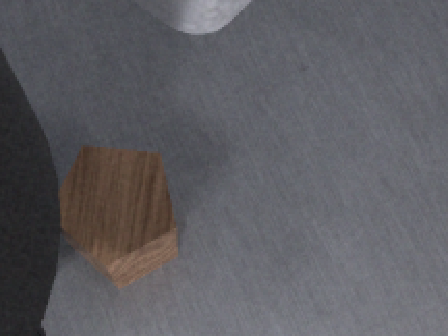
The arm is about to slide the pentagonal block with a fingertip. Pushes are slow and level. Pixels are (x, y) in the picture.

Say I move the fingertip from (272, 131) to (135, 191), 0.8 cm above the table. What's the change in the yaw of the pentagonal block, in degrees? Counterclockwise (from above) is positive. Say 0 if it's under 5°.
29

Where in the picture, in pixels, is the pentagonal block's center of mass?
(121, 218)

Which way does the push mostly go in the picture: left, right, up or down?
left
